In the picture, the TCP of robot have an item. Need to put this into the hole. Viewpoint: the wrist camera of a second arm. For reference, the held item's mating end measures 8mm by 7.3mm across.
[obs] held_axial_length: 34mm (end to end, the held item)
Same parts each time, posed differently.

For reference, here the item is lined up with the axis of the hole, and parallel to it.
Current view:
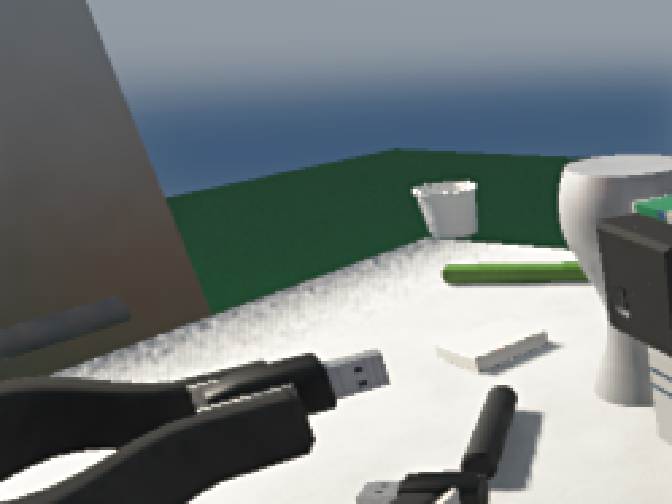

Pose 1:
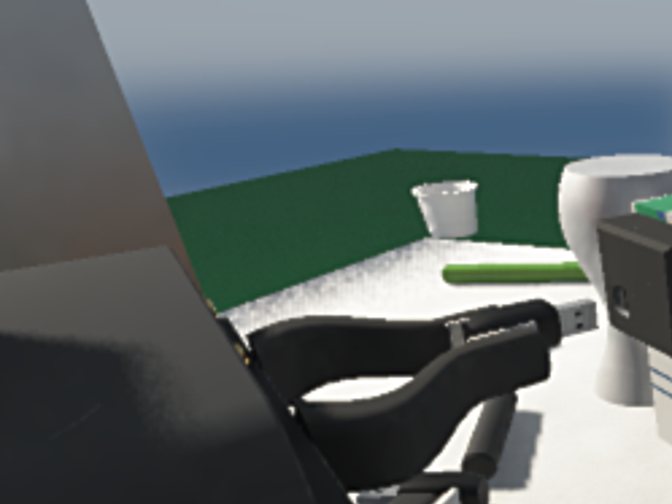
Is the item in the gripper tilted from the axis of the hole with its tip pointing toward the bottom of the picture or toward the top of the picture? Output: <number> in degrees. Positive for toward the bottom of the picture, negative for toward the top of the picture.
+2.1
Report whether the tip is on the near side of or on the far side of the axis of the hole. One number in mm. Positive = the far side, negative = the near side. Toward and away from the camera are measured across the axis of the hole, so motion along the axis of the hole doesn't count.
-1.7
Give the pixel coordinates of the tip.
(591,311)
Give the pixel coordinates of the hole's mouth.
(619,299)
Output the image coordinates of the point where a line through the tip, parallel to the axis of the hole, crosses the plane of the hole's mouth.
(623,303)

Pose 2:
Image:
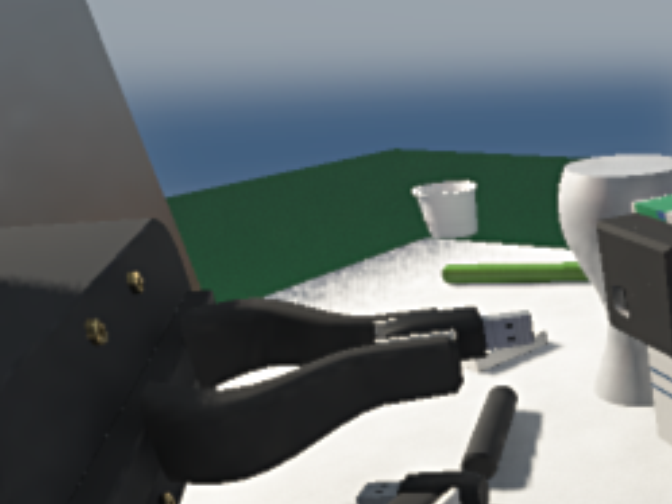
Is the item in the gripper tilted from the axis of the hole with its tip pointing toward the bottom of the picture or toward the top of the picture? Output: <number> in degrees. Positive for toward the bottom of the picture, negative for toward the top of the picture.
+7.7
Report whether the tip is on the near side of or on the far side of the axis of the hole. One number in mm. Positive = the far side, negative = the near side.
-2.4
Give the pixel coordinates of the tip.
(530,324)
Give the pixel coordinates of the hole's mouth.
(619,299)
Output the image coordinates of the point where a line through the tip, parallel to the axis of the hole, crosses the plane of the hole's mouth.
(623,299)
